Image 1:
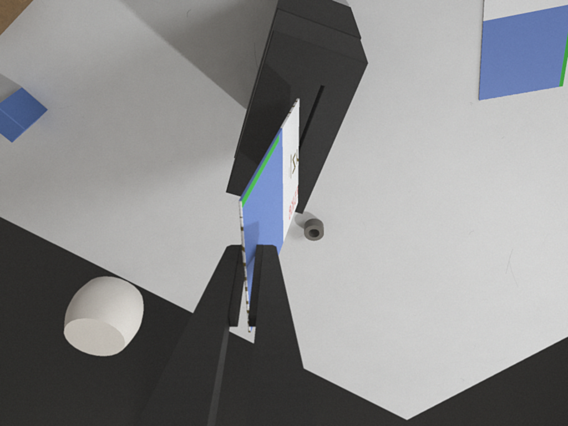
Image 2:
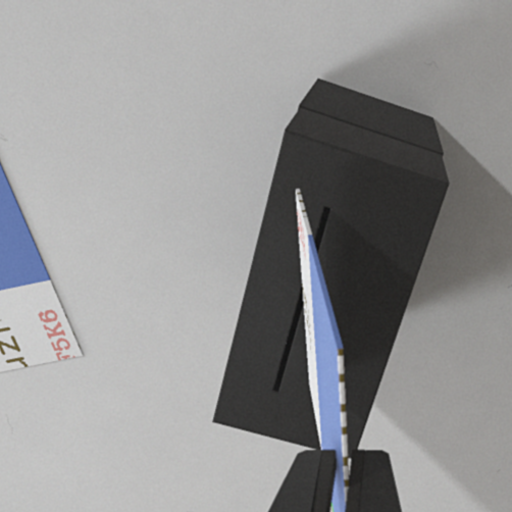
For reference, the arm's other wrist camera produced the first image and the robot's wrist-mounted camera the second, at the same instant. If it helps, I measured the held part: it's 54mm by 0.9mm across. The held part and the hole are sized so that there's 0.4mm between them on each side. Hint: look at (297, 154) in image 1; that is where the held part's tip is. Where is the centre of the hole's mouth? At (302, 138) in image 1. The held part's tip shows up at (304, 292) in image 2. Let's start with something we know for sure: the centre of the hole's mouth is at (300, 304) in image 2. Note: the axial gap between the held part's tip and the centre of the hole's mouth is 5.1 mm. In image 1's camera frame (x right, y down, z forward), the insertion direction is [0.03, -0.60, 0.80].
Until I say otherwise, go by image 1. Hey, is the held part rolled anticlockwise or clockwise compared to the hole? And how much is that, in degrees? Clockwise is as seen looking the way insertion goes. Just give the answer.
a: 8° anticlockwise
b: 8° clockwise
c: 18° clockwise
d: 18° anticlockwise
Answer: d
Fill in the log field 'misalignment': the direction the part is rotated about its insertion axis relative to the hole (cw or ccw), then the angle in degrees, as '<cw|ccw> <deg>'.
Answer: ccw 18
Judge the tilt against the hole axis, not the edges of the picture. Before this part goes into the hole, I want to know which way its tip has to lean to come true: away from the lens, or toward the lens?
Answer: Toward the lens
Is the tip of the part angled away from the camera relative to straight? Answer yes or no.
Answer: yes
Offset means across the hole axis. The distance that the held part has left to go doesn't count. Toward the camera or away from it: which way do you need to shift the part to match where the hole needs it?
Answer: Toward
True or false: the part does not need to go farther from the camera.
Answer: True
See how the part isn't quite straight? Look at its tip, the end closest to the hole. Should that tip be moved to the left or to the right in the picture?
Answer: Left
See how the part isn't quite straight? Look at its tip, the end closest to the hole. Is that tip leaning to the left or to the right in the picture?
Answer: Right
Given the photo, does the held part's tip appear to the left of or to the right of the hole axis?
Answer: Left
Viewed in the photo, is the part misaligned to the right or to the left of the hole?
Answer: Left
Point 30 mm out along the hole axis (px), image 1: (301, 172)
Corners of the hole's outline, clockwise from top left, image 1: (320, 86), (323, 87), (286, 184), (283, 183)
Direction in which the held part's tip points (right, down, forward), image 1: [0.20, -0.54, 0.81]
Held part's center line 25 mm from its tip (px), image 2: (313, 334)
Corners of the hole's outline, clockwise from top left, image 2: (323, 209), (329, 211), (279, 390), (273, 388)
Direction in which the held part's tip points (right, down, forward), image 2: [-0.20, -0.49, 0.85]
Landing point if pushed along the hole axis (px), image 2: (306, 285)
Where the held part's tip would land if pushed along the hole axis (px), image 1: (297, 148)
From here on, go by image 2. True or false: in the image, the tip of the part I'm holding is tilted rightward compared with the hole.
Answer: False
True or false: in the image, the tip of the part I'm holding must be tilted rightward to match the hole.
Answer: True
